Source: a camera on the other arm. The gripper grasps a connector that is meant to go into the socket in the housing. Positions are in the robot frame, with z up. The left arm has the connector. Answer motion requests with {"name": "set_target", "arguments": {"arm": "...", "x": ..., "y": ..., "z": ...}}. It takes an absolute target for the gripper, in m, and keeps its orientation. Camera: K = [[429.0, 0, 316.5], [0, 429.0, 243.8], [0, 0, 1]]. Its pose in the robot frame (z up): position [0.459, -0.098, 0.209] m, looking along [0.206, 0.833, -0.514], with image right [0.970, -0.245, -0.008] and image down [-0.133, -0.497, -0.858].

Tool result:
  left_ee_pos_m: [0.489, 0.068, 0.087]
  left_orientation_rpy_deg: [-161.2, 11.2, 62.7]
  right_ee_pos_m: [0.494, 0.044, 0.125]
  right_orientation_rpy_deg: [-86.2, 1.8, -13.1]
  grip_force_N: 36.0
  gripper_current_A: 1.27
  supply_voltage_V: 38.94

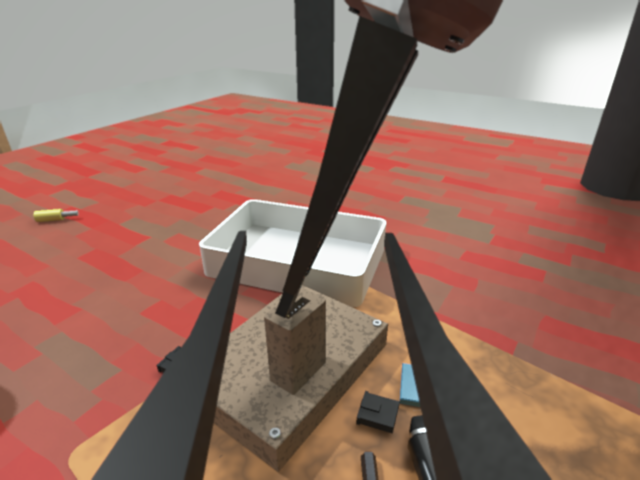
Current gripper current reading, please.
1.27 A
